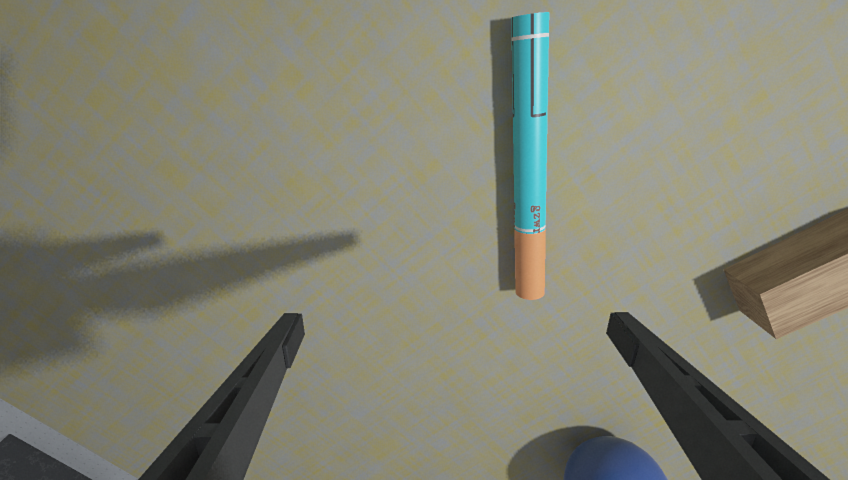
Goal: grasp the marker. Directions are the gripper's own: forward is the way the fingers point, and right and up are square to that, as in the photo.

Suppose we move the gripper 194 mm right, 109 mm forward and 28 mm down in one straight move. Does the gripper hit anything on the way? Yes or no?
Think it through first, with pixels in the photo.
Path of the gripper's tip: [456, 323] to [782, 248]
Height above the table: 111 mm to 2 mm
After 172 mm, a finger hits the block at [823, 264].
Answer: Yes
